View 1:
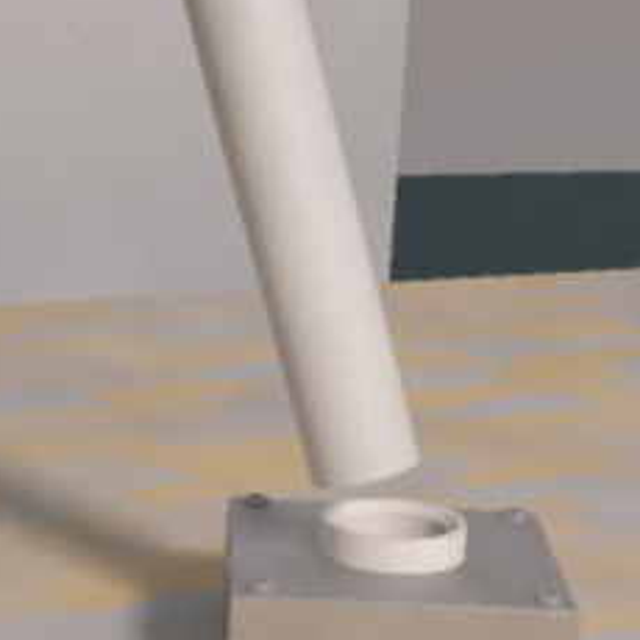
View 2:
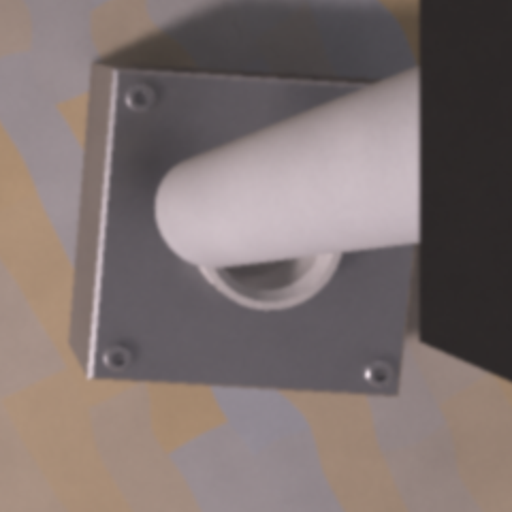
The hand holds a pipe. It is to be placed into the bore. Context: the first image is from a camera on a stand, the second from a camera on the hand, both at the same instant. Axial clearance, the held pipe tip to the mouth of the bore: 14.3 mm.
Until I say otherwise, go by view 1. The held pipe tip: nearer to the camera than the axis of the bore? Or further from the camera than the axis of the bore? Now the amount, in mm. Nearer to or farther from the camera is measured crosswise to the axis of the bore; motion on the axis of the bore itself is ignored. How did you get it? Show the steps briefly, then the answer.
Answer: View 1: tip at [366, 471], bore at [394, 518]
View 2: tip at [209, 211], bore at [271, 240]
Let g be the gap along the axis, d the offset away from view 1's camera, and s the offset to the right in view 1
s ≈ -6.2 mm
In view 1 it looks 8.5 mm out along the axis: 0.96 g + 0.29 d = 8.5
In view 2 it looks -11.7 mm out along the axis: 0.41 g + 0.84 d + 0.36 s = -11.7
Solving: g = 14.4 mm, d = -18.3 mm
So: 18.3 mm nearer

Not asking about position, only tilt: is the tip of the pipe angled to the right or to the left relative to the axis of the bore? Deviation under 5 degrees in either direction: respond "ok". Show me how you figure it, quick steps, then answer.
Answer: Tip at [366, 471]
50 mm back along its center line: [298, 211]
If it were straight, that would be at [384, 207]
The difference has a component of 86.1 px to the left
At about 5.53 px/mm, that's 86.1 / 5.53 = 15.6 mm
Its rear end leans asin(15.6 / 50) = 18° that way, so its tip points to the right
So: right

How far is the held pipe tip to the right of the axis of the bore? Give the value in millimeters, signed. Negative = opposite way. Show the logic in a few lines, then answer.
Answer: Tip at [366, 471], bore at [394, 518]
Gap along the axis ≈ 14.3 mm
Pushed straight in, it lands at [360, 543]
Its miss has a component of 31.9 px to the left
Scale that way ≈ 5.17 px/mm
Offset = 31.9 / 5.17 = 6.2 mm
So: -6.2

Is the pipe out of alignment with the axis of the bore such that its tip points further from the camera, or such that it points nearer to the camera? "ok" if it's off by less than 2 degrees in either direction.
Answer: nearer

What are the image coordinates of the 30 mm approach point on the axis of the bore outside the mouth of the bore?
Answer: [405, 371]

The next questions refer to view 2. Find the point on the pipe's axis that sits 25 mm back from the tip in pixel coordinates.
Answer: [270, 195]

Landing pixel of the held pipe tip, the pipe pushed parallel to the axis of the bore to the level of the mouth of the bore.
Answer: [187, 196]

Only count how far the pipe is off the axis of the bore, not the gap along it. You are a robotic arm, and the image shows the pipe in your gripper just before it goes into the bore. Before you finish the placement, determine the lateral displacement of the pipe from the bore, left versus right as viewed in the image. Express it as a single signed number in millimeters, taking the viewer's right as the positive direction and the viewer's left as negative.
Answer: -17.2 mm

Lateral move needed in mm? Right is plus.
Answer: 17.2 mm
